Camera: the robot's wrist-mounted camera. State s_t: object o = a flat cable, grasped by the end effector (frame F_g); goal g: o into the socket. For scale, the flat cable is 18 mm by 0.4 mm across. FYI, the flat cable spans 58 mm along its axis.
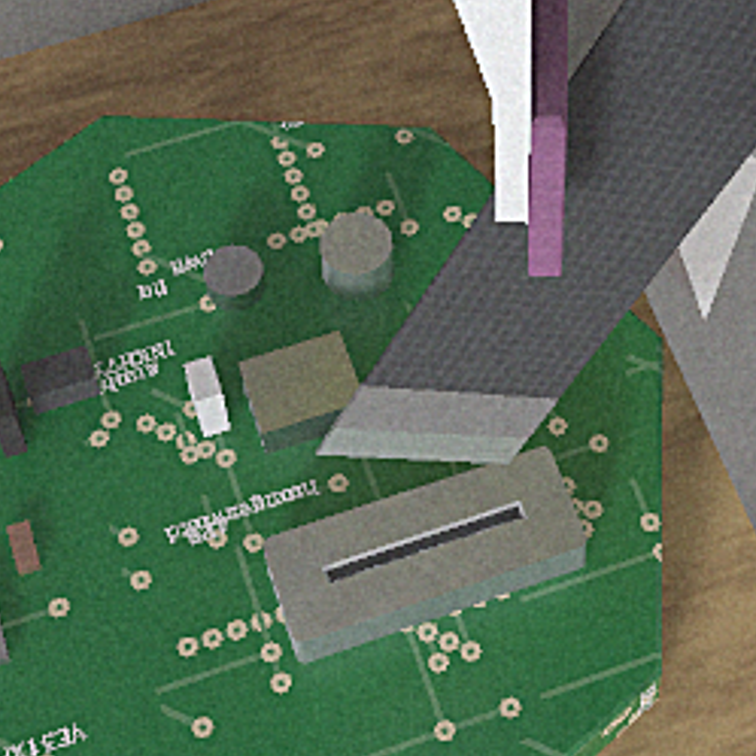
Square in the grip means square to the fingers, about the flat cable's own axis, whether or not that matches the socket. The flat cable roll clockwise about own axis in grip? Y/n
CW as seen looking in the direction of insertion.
no
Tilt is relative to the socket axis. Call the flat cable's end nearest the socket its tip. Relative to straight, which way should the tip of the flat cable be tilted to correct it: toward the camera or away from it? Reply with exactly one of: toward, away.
away
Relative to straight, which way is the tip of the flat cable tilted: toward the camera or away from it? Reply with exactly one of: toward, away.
toward
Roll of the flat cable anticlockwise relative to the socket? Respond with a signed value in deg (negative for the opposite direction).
-8
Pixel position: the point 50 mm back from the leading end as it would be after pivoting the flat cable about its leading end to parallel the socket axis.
[388, 121]
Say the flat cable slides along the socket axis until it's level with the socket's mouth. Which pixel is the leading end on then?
[422, 561]
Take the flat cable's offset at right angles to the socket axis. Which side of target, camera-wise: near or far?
Near.
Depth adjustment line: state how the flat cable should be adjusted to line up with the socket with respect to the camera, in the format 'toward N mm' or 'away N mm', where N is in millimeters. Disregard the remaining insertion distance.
away 1.9 mm
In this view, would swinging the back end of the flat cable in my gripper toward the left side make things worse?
No
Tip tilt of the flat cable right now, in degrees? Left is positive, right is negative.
+26°
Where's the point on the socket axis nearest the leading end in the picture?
[417, 436]
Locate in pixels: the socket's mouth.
[424, 541]
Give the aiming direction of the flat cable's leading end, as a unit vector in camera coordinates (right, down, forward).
[-0.43, 0.64, 0.64]
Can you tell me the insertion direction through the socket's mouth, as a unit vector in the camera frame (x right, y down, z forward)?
[-0.01, 0.57, 0.82]
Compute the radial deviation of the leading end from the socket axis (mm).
2.0 mm
